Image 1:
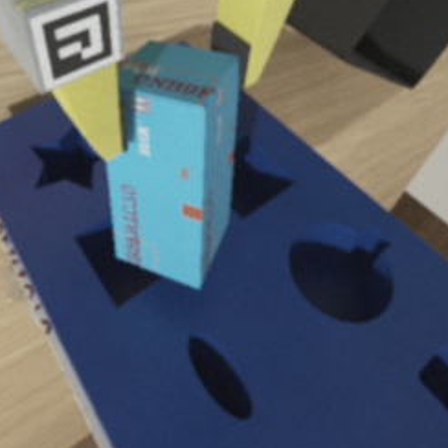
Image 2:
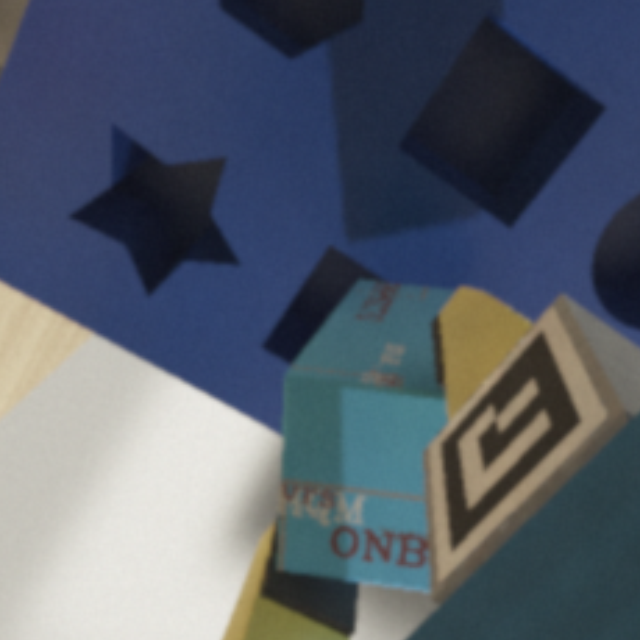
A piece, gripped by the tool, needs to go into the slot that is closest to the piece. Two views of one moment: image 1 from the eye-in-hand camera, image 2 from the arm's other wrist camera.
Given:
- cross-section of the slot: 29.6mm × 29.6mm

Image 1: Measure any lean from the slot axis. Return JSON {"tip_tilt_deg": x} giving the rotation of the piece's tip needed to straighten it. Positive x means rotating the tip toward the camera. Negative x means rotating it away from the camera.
{"tip_tilt_deg": -12}
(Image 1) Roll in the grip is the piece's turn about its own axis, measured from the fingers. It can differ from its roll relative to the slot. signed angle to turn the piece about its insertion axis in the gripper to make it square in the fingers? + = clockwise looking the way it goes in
+31°
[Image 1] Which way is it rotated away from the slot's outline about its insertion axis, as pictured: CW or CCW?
CCW
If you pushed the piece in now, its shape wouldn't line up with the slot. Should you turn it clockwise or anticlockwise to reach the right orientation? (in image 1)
Turn it clockwise.
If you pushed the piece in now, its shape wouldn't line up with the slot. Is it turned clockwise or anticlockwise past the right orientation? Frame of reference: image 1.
It's turned anticlockwise past it.
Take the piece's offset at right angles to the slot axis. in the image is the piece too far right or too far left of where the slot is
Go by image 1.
too far right
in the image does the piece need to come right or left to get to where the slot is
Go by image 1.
left
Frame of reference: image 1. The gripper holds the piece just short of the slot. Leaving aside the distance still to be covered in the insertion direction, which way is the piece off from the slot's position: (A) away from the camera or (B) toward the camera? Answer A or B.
B
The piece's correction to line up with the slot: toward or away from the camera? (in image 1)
Away
